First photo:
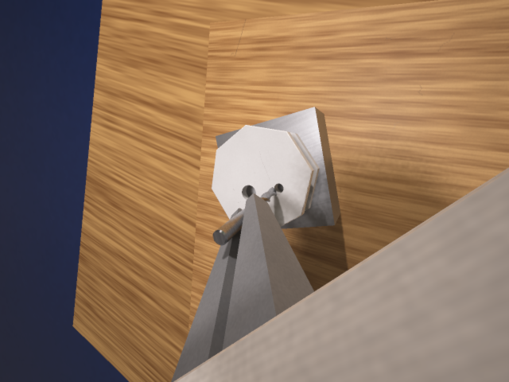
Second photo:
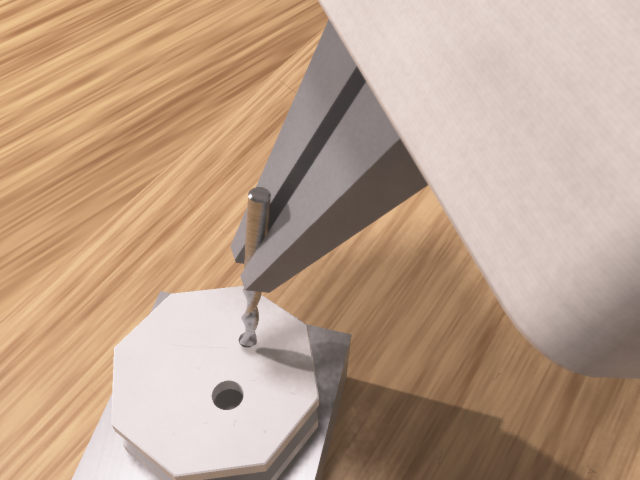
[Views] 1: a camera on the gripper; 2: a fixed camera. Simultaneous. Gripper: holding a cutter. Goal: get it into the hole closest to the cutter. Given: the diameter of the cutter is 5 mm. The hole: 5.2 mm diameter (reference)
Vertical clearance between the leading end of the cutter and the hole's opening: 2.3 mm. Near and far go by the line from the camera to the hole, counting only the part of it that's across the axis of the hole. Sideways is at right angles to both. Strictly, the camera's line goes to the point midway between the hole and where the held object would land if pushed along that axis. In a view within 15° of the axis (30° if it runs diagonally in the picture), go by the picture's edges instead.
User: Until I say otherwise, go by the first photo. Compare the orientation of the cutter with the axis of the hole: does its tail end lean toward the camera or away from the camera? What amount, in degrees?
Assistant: 3° toward

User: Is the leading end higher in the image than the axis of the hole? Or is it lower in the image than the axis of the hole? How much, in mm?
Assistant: 0.5 mm lower

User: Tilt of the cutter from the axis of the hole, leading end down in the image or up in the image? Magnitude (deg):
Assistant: 6° up

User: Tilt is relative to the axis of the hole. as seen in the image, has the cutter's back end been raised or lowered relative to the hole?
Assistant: it's been lowered.

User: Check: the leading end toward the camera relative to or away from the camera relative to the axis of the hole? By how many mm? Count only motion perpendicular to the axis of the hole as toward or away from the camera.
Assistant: 2.2 mm away

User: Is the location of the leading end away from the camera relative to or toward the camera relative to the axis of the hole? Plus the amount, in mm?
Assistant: 2.2 mm away

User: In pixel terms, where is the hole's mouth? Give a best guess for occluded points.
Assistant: (278, 188)

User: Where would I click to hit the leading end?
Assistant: (274, 191)

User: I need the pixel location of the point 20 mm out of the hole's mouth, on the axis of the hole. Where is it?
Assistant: (264, 194)

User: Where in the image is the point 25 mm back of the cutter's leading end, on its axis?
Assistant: (258, 204)

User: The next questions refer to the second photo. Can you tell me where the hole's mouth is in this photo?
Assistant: (247, 339)

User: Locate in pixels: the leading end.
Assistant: (248, 342)

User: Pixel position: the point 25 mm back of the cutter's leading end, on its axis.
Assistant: (252, 291)

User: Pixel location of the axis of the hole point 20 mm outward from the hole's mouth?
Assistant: (242, 302)

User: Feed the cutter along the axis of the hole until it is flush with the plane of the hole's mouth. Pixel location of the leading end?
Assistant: (248, 346)

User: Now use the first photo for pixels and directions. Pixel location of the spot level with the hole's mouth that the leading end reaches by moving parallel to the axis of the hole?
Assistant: (275, 190)

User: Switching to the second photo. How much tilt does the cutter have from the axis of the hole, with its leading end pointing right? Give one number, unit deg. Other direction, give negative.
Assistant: -6

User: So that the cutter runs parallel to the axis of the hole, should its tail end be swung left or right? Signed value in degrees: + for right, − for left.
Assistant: -6
